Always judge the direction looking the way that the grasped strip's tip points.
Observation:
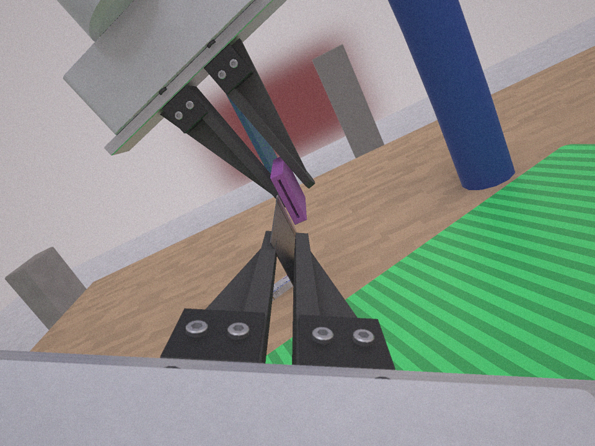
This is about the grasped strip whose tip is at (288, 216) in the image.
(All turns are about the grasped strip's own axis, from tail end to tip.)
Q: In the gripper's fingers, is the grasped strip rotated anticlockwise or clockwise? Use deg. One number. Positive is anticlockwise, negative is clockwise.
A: 29.4

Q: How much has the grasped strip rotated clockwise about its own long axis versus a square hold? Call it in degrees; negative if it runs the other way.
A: -29.4
